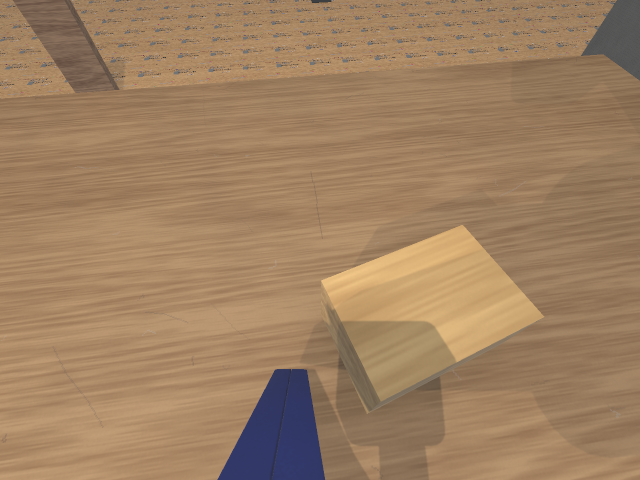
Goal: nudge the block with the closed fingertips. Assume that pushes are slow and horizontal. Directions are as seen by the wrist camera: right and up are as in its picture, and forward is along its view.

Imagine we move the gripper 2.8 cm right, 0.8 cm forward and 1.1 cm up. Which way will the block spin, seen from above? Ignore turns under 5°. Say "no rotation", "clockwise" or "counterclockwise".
no rotation

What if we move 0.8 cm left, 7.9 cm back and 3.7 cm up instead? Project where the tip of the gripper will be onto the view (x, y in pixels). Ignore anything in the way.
(93, 358)
